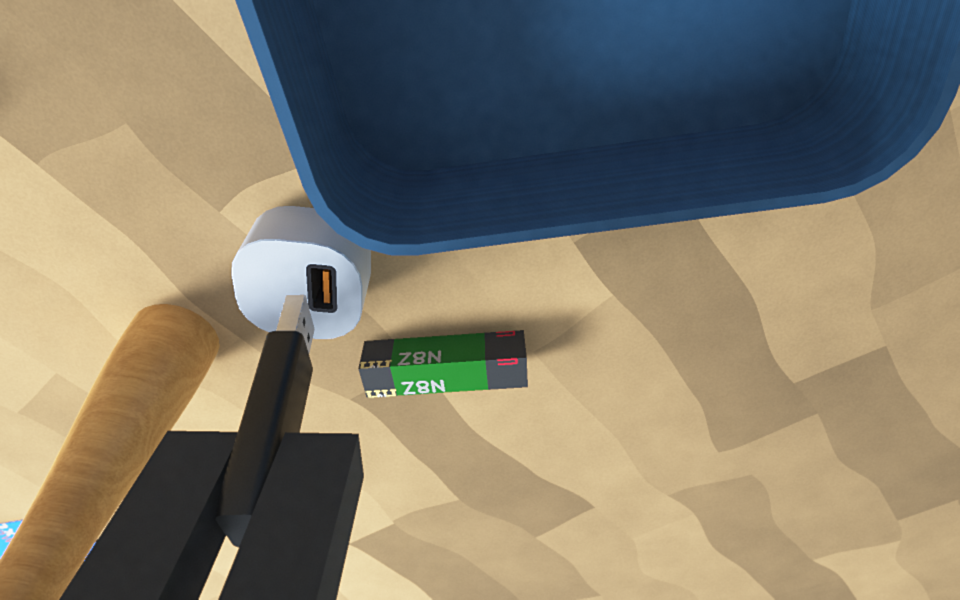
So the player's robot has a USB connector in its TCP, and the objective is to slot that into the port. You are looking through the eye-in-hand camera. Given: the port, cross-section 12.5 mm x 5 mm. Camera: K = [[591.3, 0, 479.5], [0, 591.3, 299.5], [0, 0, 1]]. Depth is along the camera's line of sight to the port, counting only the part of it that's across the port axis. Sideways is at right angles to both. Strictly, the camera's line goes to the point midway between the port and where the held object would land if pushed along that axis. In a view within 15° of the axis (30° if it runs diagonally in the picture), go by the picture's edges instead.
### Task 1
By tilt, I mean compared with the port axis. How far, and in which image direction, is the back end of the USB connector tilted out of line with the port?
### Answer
4.1° to the right
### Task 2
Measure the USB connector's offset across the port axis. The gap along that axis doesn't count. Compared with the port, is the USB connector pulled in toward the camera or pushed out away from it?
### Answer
Pushed out
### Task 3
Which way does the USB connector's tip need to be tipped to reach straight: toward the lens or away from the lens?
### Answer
Away from the lens, by 6.1°.
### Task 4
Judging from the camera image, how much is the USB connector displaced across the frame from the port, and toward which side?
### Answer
3 mm toward the left
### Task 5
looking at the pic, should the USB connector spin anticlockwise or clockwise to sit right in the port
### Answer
clockwise
